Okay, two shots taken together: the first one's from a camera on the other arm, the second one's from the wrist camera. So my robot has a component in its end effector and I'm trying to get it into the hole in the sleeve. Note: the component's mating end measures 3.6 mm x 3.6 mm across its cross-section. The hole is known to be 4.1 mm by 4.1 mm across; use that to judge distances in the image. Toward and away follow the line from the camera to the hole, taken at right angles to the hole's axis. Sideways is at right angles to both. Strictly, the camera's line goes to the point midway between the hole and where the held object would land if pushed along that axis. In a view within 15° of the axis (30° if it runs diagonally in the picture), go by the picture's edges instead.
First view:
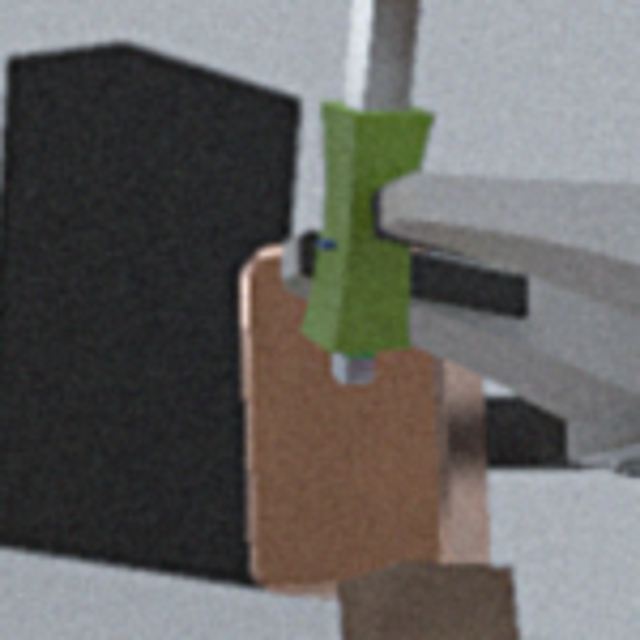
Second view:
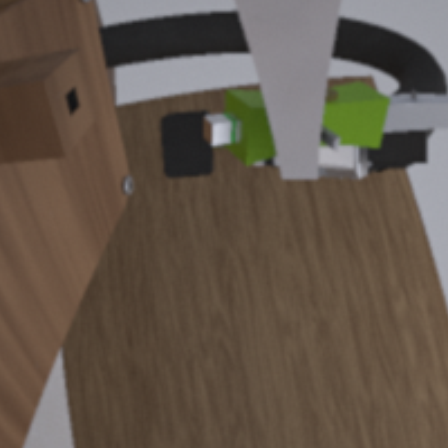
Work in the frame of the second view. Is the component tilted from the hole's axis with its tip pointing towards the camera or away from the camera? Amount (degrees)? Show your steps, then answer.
If it were straight, the component would be seen about 77° from end-on
It's seen about 112° from end-on
Its back end leans 112 - 77 = 35° away from the camera, so its tip points towards the camera
Final answer: 35° towards

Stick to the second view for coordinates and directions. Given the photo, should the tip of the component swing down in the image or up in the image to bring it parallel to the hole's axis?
Up

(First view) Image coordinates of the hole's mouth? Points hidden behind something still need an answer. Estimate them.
(423, 574)

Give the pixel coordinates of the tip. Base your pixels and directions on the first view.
(351, 378)

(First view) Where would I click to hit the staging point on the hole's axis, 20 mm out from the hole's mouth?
(410, 403)

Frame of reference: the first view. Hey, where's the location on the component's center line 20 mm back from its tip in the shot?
(367, 209)

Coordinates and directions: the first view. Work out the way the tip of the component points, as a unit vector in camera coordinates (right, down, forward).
[-0.04, 0.92, 0.39]

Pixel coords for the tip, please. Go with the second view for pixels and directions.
(208, 130)

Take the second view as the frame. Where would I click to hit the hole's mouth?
(72, 100)

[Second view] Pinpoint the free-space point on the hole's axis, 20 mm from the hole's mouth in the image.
(186, 92)

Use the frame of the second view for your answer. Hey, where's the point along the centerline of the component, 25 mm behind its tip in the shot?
(341, 115)

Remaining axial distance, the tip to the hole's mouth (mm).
24.0 mm

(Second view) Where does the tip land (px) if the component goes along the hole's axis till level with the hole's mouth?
(67, 138)

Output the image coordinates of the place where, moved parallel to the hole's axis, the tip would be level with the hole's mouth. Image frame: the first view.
(366, 580)

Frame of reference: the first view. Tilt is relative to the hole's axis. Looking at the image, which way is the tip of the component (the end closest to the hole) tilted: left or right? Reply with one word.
left

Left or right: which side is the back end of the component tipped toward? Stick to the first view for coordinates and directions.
Right
